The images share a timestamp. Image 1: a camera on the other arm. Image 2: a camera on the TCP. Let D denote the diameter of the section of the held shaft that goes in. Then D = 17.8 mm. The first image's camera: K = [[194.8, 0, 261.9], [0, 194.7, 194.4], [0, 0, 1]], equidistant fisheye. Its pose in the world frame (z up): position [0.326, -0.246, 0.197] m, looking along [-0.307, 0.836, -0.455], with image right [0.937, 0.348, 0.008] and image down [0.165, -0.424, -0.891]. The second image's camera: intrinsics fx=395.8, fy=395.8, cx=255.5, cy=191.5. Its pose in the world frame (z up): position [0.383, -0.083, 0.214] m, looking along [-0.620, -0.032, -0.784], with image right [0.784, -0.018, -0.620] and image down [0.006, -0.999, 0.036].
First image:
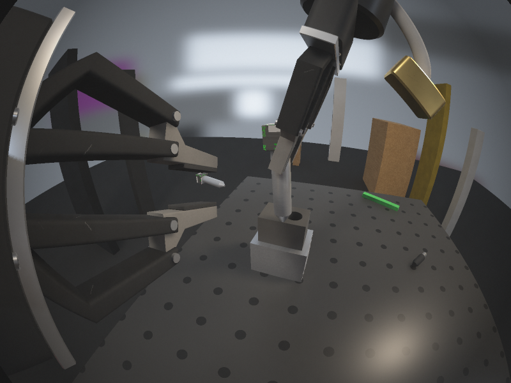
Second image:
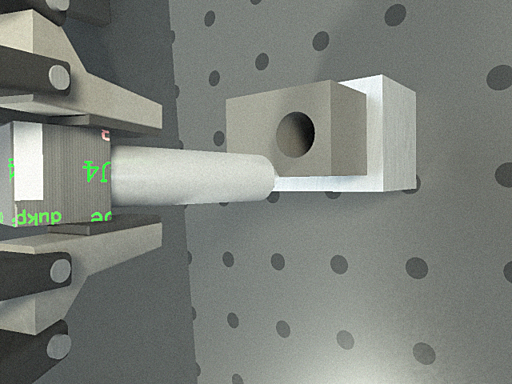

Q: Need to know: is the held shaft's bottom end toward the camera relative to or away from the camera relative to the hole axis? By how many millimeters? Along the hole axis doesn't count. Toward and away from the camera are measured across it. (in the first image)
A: toward, 15 mm

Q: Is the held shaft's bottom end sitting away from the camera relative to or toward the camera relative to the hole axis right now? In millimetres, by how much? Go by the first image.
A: toward, 15 mm

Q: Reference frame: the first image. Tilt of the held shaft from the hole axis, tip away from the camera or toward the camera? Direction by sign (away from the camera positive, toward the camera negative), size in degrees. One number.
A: -2.0

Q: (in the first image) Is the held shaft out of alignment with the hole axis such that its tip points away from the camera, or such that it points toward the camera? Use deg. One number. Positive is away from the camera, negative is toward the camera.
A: -2.0

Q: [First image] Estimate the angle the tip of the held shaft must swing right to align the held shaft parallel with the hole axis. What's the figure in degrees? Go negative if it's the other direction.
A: -5.4

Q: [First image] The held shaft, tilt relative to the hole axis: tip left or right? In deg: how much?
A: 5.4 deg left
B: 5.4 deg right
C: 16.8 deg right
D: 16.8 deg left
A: B
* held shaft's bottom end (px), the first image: (283, 221)
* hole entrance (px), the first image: (294, 215)
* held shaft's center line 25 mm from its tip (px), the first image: (282, 199)
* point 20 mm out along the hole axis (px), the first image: (295, 199)
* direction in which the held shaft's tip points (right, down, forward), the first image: [0.08, 0.91, 0.41]
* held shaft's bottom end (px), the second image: (275, 178)
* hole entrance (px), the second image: (294, 134)
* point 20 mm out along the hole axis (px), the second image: (264, 130)
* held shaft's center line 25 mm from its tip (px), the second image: (230, 177)
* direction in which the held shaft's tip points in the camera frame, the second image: [0.69, -0.02, 0.72]
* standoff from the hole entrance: 2 mm
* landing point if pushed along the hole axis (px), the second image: (278, 178)
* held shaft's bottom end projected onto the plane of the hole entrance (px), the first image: (283, 222)

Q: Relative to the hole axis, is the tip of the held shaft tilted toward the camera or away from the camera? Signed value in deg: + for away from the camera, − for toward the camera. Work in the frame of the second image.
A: -5.7

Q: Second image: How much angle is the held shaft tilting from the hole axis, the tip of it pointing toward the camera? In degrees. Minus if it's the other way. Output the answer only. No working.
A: 5.7
